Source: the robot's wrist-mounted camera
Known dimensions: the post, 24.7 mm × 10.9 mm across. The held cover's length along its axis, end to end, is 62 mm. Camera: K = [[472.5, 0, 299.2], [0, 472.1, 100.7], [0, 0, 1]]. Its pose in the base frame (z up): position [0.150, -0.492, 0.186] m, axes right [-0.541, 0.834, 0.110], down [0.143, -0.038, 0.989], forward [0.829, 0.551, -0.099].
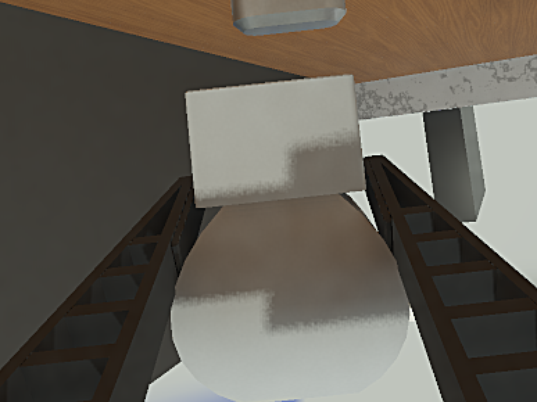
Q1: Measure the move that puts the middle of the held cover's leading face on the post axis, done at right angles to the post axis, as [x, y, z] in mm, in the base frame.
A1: [-6.5, 2.4, 0.0]
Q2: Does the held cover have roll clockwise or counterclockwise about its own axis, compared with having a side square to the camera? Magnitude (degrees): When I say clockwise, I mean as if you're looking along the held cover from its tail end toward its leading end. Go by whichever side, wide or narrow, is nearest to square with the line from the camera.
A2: 3° counterclockwise
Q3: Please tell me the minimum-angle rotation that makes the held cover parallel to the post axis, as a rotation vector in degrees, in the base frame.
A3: [1, -2, 0]
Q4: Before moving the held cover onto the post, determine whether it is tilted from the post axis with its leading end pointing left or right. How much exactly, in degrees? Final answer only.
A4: 0°
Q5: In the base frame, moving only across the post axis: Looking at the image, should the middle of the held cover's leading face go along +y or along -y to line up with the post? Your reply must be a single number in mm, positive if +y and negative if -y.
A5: 2
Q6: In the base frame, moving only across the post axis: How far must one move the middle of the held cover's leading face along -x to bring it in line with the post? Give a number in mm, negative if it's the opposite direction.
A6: 7
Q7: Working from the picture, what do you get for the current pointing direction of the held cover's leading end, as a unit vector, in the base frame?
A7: [-0.04, -0.02, -1.00]
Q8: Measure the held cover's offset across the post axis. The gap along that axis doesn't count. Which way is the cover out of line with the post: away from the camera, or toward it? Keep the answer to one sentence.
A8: It is out of line away from the camera.
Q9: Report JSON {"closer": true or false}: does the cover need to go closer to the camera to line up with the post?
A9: {"closer": true}
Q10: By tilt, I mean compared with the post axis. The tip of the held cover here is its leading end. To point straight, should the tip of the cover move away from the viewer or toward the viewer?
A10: away
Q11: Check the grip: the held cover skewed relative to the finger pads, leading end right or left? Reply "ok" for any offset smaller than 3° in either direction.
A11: ok
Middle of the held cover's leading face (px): [272, 86]
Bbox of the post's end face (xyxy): [243, 20, 337, 35]
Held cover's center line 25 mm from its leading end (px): [283, 199]
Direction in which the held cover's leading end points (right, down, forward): [-0.11, -0.99, 0.06]
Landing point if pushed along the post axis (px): [266, 35]
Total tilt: 2°
